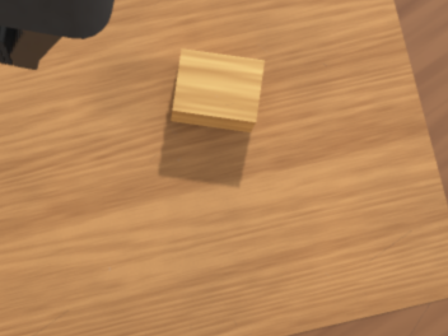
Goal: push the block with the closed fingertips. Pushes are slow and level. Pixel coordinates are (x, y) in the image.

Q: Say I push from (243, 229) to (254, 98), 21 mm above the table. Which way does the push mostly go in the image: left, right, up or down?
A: up

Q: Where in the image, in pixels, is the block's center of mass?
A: (216, 91)

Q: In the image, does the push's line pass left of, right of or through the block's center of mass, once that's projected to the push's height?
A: Right of it

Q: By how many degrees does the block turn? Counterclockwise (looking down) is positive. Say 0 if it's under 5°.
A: 34
